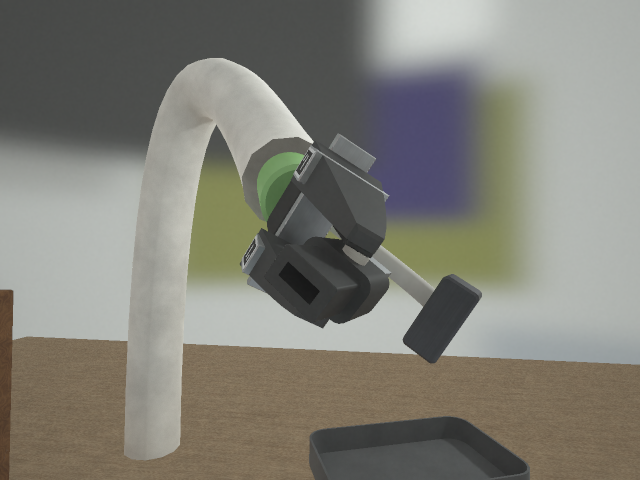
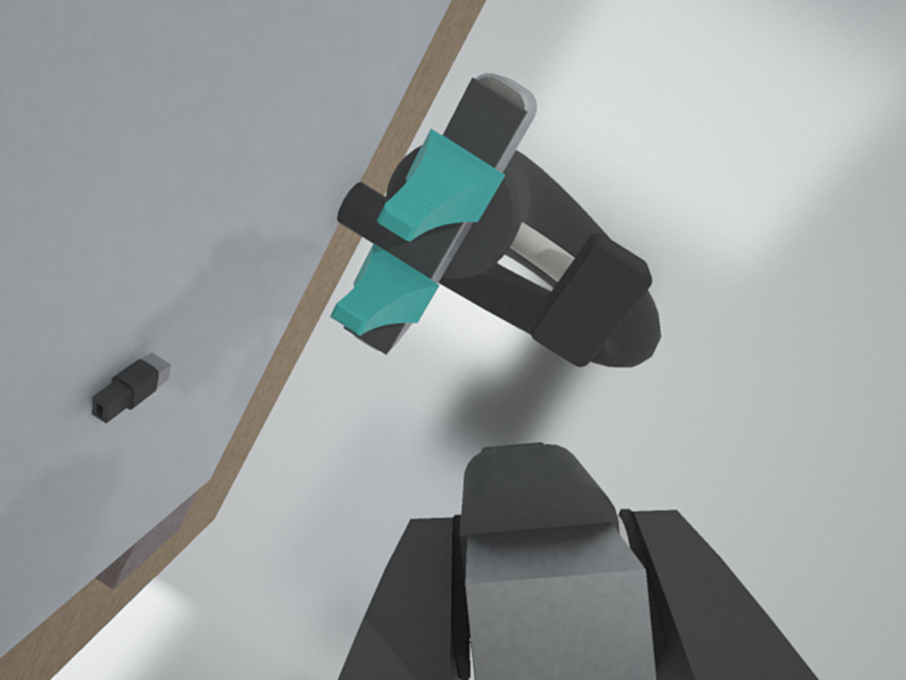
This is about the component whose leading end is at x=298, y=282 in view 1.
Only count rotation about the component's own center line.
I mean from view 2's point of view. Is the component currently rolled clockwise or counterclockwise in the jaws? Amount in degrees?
counterclockwise, 3°
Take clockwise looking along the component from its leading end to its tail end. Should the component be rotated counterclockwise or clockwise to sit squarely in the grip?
counterclockwise
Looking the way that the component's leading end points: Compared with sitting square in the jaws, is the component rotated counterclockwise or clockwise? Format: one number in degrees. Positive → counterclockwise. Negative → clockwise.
3
